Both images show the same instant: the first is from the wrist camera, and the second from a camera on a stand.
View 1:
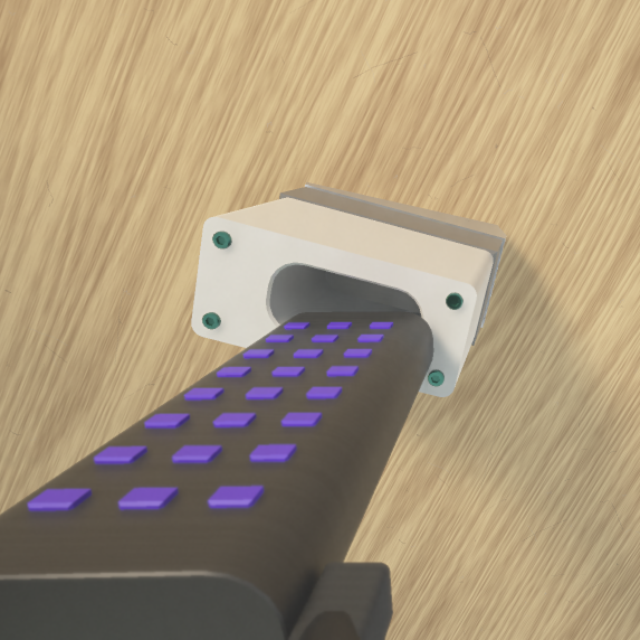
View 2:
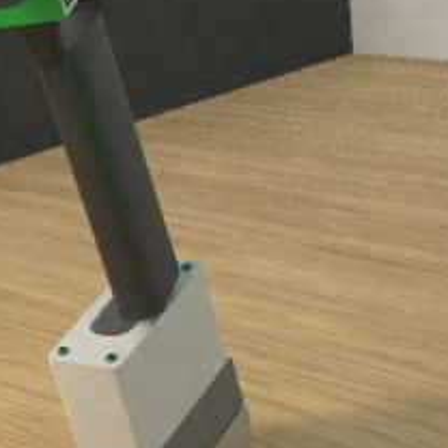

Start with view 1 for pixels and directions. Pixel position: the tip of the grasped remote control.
(358, 345)
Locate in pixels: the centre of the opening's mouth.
(344, 312)
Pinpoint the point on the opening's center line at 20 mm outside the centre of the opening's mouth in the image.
(319, 334)
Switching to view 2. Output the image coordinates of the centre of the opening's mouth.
(129, 304)
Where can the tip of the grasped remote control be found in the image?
(150, 293)
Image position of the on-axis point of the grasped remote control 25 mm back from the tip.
(133, 240)
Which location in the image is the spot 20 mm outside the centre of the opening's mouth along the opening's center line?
(117, 263)
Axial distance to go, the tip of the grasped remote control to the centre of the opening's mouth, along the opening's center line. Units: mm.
2 mm
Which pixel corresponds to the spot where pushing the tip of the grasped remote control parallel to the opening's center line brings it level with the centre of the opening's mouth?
(152, 298)
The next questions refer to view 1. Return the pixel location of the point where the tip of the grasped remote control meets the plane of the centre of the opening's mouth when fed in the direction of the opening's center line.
(361, 342)
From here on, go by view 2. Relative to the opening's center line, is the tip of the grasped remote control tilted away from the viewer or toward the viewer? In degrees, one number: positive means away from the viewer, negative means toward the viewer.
-4.1
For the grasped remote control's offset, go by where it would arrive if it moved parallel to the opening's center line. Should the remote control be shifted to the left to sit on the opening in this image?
Yes
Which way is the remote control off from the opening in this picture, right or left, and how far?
Right, 9 mm
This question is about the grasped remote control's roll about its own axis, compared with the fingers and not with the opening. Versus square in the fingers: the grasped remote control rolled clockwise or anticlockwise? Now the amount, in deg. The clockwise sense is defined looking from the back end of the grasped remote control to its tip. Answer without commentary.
0.1° anticlockwise
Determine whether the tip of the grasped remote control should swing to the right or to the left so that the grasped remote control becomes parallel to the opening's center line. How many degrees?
1.5° left
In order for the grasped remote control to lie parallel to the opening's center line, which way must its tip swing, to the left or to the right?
Left
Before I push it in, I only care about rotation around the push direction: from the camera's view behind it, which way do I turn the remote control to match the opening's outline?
Clockwise
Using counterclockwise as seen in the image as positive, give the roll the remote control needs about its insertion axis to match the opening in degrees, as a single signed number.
-14.8
